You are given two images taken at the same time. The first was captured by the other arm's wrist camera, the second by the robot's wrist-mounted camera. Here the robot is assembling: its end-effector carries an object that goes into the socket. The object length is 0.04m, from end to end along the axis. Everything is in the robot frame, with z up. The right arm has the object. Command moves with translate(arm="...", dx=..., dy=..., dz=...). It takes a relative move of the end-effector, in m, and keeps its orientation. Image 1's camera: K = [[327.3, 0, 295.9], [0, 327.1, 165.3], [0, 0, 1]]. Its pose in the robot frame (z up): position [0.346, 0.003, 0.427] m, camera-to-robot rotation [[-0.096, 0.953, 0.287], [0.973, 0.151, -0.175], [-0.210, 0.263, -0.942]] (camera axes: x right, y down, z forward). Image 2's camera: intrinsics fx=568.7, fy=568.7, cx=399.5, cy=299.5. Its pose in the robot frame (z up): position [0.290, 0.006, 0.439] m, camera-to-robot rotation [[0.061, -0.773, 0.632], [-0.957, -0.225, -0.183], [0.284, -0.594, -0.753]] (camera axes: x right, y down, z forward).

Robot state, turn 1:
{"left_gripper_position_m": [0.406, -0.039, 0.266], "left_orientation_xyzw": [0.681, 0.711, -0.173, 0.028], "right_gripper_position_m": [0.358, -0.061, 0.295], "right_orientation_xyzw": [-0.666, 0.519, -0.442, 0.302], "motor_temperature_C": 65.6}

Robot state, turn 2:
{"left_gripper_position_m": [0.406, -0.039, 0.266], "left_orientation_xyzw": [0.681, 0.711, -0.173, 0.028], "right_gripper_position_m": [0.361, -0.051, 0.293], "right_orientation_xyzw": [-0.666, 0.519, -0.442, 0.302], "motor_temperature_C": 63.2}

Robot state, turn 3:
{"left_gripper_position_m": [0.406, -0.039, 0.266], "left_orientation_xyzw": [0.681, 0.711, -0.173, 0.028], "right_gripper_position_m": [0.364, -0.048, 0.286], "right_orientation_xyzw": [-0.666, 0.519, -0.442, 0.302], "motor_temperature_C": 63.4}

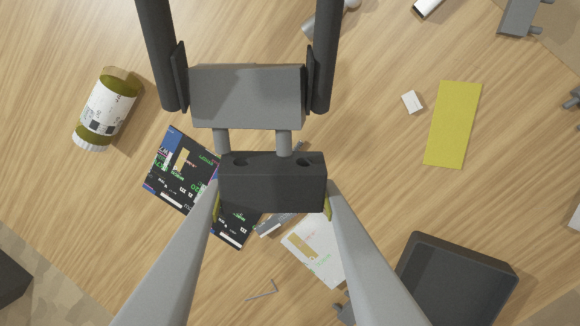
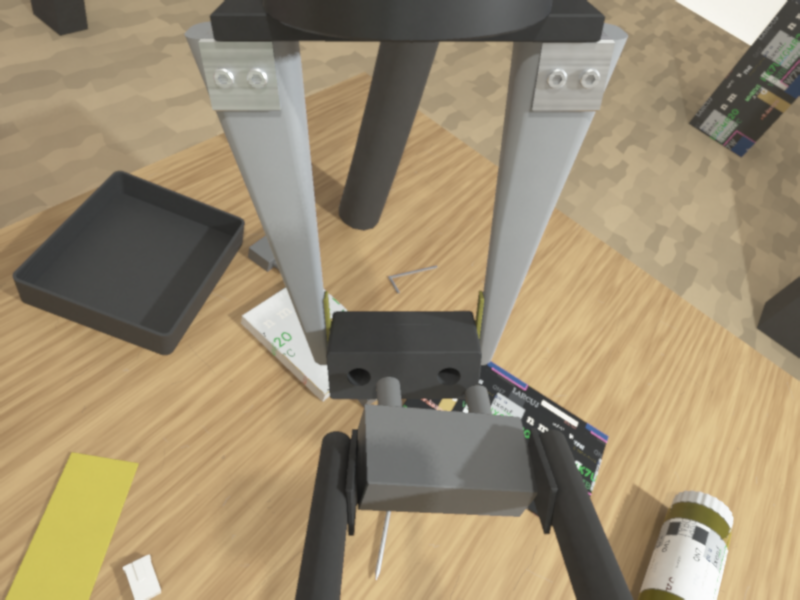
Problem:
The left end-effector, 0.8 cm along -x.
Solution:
translate(arm="left", dx=-0.008, dy=0.000, dz=0.000)
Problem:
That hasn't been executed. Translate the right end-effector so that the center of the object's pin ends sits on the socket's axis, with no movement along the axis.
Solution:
translate(arm="right", dx=0.000, dy=0.009, dz=-0.002)
